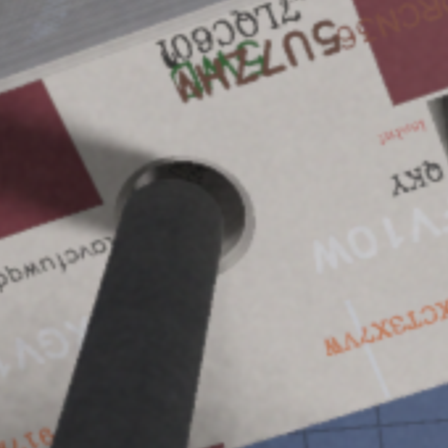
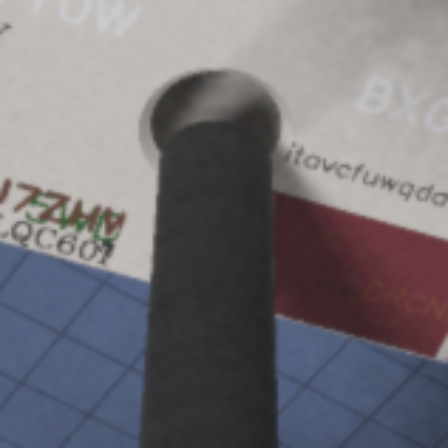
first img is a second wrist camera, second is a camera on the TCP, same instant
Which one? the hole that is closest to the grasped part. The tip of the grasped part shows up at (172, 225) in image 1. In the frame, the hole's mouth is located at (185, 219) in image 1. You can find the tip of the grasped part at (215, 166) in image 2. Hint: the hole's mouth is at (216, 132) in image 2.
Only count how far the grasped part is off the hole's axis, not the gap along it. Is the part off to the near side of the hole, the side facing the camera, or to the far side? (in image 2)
far
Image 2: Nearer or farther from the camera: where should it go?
nearer
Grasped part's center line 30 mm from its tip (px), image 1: (132, 396)
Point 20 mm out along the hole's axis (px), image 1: (162, 322)
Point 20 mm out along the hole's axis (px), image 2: (212, 279)
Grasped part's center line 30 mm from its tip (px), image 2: (209, 412)
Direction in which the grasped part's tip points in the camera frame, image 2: [0.02, -0.55, 0.84]
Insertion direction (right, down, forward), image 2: [0.02, -0.55, 0.84]
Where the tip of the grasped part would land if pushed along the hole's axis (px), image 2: (215, 144)
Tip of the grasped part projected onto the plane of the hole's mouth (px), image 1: (176, 210)
